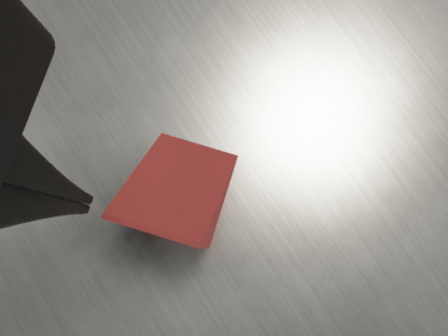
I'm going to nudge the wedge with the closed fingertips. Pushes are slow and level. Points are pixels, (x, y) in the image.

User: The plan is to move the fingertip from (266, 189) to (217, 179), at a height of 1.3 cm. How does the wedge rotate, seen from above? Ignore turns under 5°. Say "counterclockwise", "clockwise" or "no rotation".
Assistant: counterclockwise
